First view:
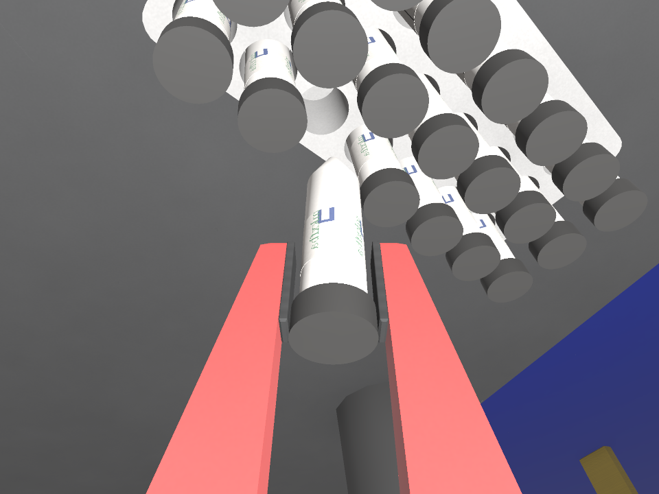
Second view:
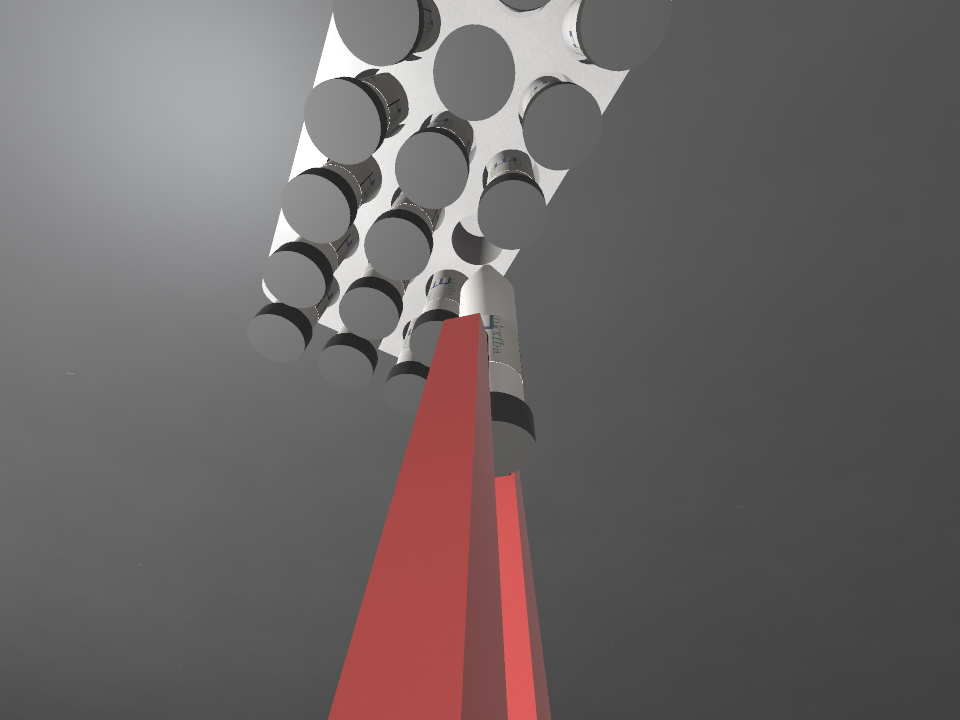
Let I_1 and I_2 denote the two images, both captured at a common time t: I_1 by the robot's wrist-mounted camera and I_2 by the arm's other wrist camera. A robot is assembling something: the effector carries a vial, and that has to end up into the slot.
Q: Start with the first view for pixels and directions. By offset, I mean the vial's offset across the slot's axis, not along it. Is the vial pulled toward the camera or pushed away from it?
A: pushed

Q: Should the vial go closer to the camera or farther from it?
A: Closer

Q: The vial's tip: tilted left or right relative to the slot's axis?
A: Right
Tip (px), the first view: (333, 161)
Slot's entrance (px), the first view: (322, 110)
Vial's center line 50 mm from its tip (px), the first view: (333, 288)
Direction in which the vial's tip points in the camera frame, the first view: [0.01, -0.68, 0.74]
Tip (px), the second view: (486, 269)
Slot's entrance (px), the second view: (477, 240)
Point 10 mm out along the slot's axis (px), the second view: (476, 251)
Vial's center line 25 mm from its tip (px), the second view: (487, 323)
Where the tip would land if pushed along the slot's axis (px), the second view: (489, 237)
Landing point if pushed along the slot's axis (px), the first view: (322, 121)

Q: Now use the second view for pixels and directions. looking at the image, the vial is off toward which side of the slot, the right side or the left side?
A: the right side

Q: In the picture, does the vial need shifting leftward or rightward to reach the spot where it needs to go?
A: It needs shifting leftward.
